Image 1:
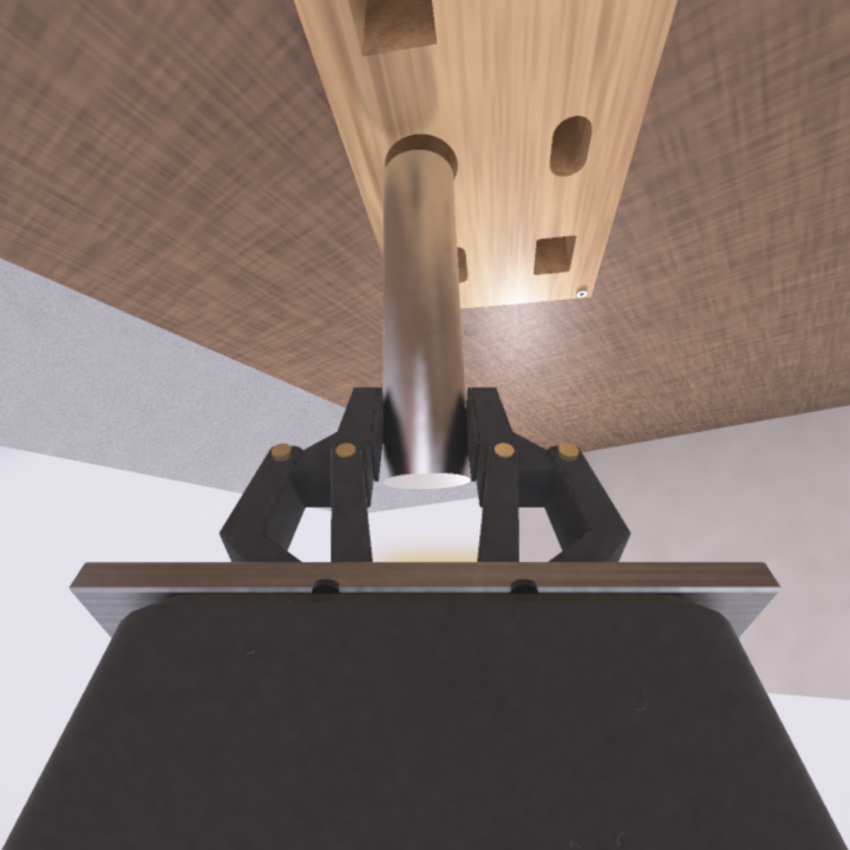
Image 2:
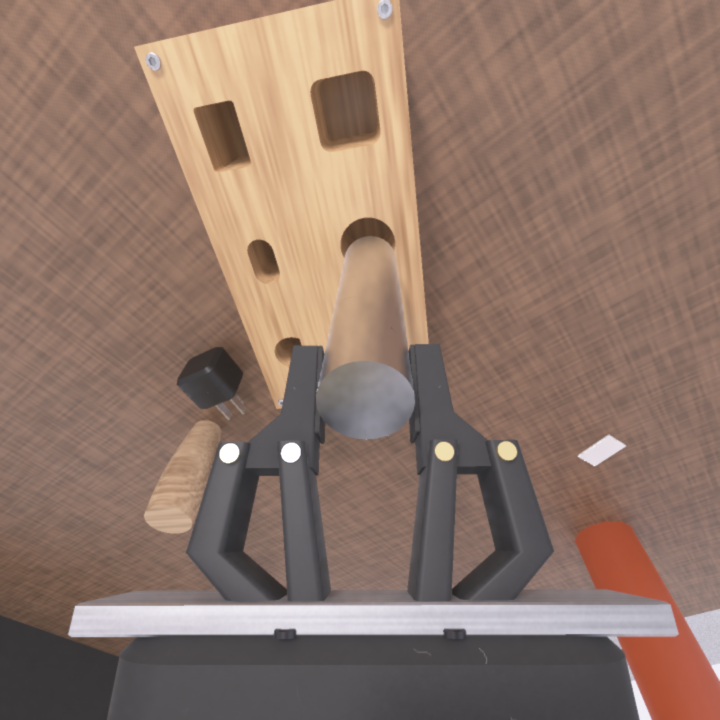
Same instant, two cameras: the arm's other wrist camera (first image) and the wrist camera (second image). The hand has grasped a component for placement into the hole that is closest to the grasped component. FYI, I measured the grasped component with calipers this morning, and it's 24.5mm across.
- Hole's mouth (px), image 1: [421, 167]
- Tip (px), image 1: [418, 179]
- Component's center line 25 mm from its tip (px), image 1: [419, 239]
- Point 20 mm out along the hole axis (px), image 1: [421, 210]
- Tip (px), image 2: [370, 262]
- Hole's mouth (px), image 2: [367, 245]
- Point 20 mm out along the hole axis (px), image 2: [368, 261]
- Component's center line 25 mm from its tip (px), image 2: [369, 281]
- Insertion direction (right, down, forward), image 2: [0.01, -0.58, 0.81]
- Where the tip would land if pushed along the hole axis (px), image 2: [369, 254]
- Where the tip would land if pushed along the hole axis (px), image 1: [418, 157]

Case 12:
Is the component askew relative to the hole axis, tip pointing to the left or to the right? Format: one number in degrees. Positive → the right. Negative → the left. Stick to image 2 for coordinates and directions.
1.4

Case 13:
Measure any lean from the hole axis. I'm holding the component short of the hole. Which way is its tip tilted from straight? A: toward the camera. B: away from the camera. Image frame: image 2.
B

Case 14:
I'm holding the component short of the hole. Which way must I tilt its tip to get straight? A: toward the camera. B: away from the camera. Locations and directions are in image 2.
A

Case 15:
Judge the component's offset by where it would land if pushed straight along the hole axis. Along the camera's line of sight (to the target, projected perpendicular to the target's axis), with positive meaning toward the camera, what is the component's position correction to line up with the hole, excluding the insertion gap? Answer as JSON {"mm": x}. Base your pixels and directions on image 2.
{"mm": 4.4}
